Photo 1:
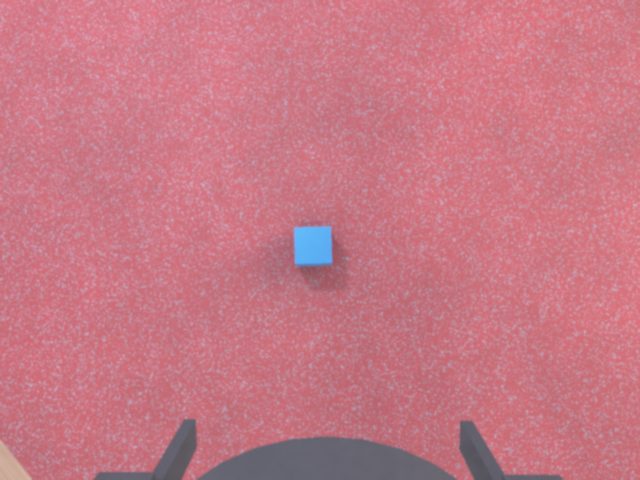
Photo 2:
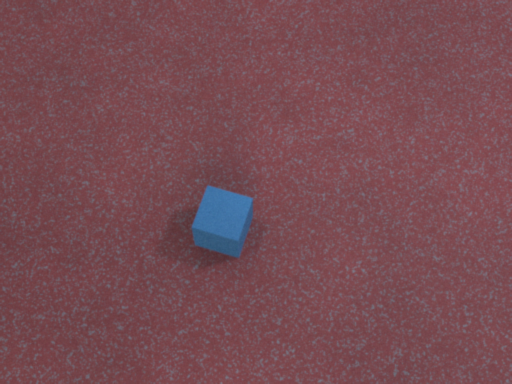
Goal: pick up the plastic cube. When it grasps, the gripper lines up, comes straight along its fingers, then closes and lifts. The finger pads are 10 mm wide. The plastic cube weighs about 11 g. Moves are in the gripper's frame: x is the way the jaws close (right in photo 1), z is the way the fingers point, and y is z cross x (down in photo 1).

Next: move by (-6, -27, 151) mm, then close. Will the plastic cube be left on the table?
No.

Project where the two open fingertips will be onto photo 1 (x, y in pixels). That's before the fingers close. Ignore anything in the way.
(255, 259) and (379, 259)

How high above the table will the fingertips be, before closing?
14 mm

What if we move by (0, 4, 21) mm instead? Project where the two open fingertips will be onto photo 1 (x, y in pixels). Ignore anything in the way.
(215, 408) and (440, 409)

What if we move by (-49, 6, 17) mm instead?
(75, 420) and (304, 421)
